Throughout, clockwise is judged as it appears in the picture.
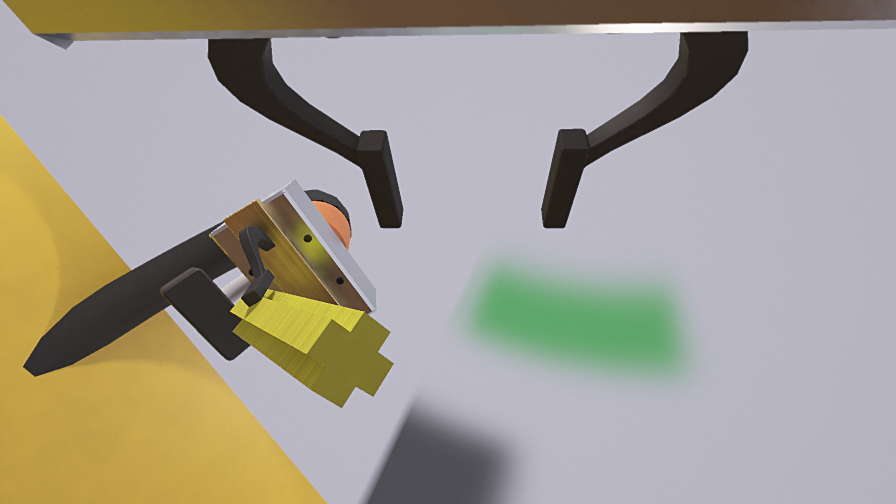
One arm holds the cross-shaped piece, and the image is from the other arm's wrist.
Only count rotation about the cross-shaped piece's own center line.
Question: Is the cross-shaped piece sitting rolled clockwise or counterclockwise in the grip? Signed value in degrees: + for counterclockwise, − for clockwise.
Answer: 14
